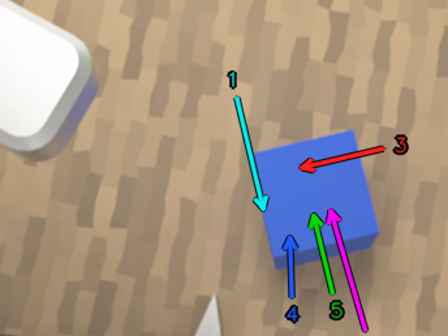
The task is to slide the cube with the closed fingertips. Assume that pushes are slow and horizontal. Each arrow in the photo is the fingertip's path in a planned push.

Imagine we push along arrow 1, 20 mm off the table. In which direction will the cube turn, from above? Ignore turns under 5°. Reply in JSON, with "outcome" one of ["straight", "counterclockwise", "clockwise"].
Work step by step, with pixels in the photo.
The push goes from (237, 98) to (263, 208).
In the photo, it goes mostly down.
The center of mass is at (312, 203).
The push's line passes left of the center of mass.
Pushing down, left of the center of mass, turns it counterclockwise.
Answer: {"outcome": "counterclockwise"}
